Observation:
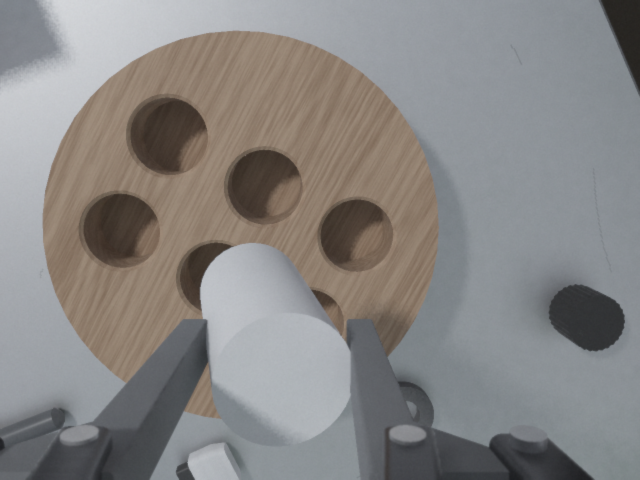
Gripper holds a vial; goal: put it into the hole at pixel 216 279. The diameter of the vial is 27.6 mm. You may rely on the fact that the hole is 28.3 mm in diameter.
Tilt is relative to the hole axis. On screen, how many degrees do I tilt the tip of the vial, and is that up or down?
4°, down
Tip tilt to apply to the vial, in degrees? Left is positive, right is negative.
-9°
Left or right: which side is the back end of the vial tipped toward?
Right
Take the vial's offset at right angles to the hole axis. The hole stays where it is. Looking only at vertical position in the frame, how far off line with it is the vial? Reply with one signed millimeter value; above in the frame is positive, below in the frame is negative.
+12 mm
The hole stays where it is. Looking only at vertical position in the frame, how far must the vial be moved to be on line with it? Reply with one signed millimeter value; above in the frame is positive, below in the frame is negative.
-12 mm
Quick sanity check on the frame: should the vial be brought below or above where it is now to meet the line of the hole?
Below
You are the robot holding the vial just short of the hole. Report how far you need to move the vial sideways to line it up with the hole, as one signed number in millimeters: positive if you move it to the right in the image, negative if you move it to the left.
-16 mm
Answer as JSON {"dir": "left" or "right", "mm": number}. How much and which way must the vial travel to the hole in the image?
{"dir": "left", "mm": 16}
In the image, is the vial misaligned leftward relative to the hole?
No
